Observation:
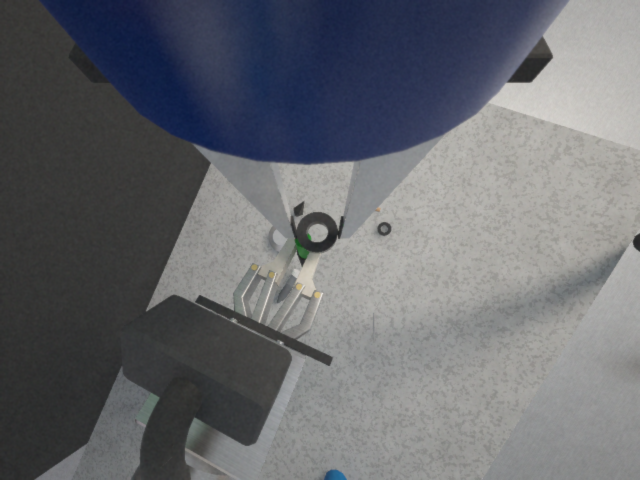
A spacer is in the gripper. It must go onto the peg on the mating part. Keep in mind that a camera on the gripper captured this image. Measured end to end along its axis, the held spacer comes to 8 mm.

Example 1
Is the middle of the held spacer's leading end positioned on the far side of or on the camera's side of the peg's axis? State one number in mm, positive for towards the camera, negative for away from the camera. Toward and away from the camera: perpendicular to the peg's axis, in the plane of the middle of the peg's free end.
-1
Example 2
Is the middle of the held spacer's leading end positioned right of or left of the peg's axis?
Right
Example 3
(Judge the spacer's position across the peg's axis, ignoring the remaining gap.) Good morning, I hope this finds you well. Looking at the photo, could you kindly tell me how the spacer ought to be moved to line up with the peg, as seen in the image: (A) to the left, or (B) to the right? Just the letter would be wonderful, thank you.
A
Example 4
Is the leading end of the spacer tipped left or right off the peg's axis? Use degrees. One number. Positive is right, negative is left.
4
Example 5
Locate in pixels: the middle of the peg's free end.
[302, 239]
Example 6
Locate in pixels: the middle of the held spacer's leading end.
[317, 234]
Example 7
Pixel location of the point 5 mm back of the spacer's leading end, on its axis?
[317, 232]
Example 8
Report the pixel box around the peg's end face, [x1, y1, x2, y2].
[294, 231, 311, 247]
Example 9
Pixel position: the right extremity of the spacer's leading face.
[337, 231]
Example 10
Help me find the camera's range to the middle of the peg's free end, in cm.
17.7 cm
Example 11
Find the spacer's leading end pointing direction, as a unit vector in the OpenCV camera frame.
[0.06, 0.18, 0.98]
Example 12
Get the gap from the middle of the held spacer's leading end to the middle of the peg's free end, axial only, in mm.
6 mm
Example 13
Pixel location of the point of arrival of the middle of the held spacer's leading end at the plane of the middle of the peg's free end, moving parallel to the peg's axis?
[317, 236]
